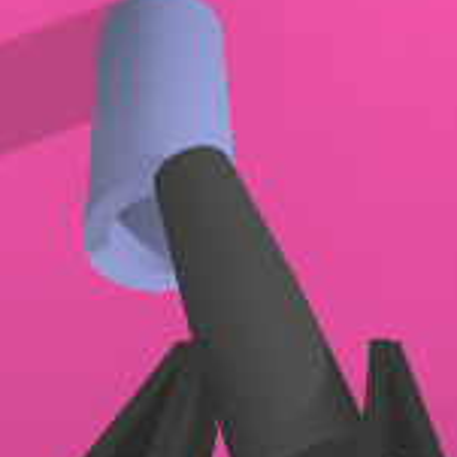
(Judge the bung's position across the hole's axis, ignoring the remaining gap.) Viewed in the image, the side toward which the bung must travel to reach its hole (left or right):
Left
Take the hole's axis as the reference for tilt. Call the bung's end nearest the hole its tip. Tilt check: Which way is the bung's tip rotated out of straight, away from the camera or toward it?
The tip is rotated 5° toward the camera.
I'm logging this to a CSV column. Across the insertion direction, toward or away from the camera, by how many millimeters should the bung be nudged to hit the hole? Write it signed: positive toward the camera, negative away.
-10
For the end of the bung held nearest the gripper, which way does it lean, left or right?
right
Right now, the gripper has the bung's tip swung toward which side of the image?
Left
